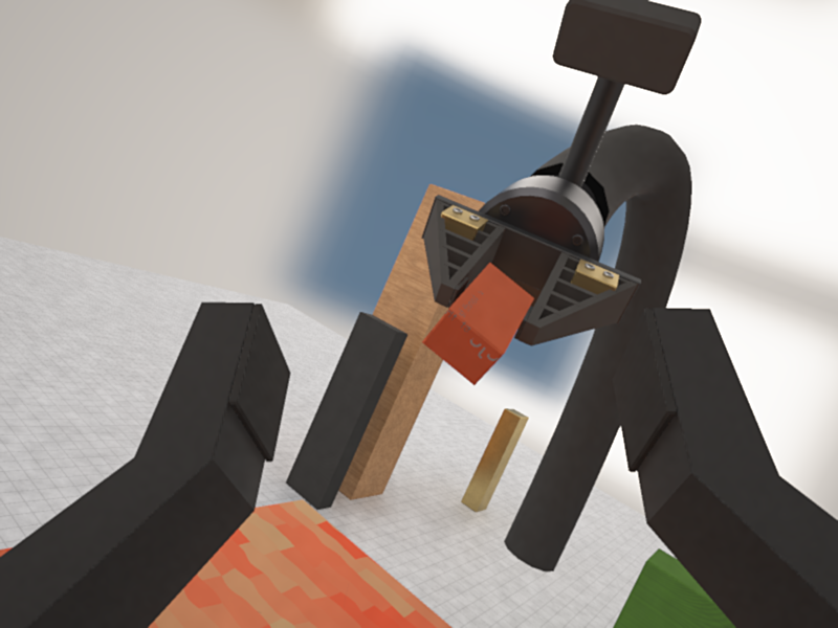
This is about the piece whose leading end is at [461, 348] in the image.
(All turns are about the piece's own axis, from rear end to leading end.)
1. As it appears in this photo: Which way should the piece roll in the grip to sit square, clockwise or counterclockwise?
counterclockwise
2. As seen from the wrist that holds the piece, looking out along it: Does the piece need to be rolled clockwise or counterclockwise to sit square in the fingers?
clockwise
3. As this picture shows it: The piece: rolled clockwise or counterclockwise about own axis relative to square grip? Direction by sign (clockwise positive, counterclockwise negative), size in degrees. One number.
16
